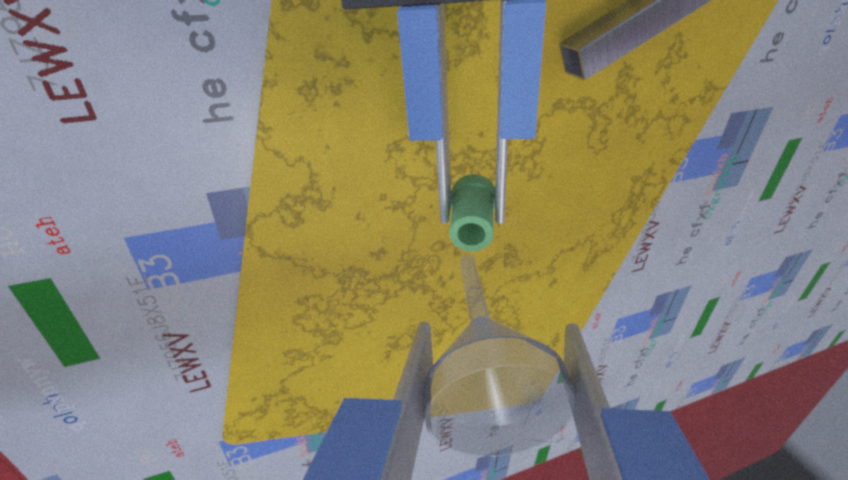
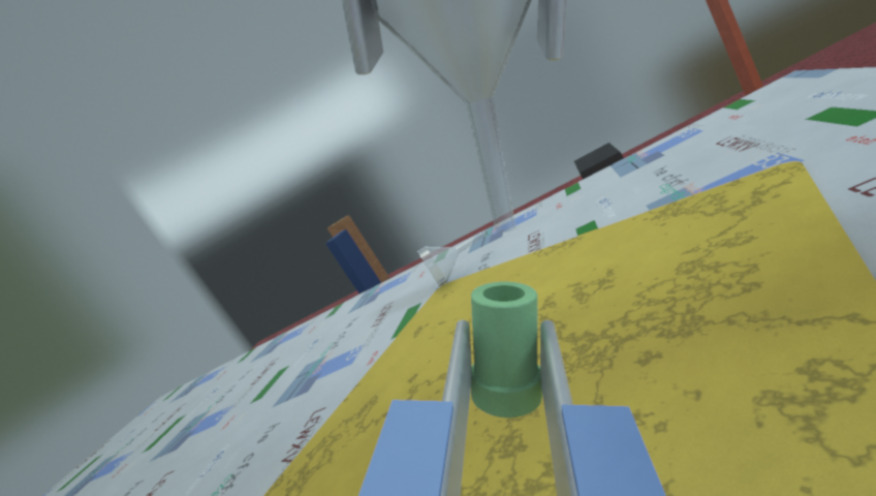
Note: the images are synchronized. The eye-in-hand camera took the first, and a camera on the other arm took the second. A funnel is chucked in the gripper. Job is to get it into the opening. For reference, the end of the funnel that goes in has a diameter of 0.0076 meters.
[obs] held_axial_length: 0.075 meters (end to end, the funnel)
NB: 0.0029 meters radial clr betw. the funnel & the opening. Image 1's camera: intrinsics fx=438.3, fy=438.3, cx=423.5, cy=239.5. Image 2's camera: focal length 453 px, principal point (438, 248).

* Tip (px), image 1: (467, 260)
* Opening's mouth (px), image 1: (471, 234)
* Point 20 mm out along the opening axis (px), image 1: (469, 261)
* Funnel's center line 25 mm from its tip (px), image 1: (475, 299)
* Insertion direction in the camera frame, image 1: [0.12, -0.60, 0.79]
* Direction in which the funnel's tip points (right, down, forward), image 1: [-0.05, -0.56, 0.82]
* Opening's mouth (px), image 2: (503, 293)
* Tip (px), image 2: (505, 229)
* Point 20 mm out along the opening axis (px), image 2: (502, 232)
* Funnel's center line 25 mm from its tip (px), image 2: (488, 146)
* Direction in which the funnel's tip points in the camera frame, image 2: [0.24, 0.93, 0.29]
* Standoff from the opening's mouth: 21.3 mm
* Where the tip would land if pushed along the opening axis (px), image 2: (507, 295)
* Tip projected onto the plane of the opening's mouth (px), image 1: (468, 231)
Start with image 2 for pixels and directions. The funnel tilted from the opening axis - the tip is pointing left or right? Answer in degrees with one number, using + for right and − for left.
10
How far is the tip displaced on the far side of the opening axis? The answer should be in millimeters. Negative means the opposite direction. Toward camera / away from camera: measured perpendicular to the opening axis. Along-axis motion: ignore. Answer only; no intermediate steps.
-1.6
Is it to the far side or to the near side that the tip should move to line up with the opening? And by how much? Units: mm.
Far side, 1.6 mm
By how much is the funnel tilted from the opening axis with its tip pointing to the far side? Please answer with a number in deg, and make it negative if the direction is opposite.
2
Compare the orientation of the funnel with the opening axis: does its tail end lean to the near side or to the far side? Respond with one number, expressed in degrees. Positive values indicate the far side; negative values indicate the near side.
-2
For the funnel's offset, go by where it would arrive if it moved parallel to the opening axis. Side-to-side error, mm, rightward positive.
1.1 mm
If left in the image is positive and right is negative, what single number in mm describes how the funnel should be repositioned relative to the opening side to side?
+1.1 mm
